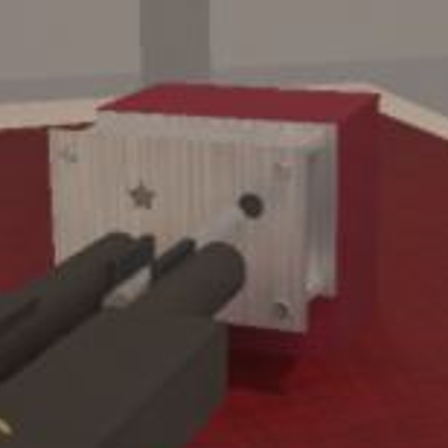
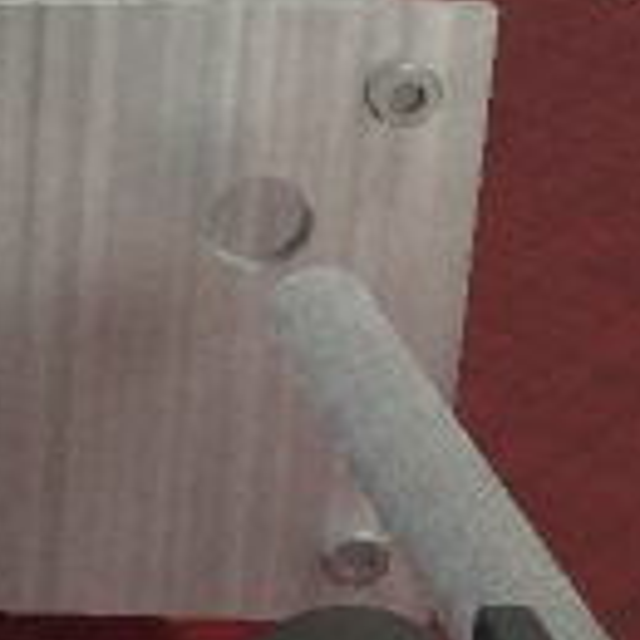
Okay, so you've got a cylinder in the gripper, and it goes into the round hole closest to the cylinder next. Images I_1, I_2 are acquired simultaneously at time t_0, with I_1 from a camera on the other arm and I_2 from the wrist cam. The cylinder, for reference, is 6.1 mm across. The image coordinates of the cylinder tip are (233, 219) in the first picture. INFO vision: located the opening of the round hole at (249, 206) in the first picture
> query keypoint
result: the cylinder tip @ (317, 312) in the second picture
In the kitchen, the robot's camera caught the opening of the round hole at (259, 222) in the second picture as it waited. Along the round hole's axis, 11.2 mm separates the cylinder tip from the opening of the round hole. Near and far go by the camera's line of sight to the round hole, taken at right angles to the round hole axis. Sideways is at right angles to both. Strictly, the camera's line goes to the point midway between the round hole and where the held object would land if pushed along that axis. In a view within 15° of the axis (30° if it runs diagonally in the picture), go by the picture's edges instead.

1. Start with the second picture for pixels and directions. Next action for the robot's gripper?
It's lined up and straight, so push it straight in.
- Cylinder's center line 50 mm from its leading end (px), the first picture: (139, 291)
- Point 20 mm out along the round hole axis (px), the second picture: (370, 396)
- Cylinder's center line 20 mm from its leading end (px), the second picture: (450, 519)
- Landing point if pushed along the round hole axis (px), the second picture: (259, 221)
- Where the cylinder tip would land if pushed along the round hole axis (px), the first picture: (249, 206)
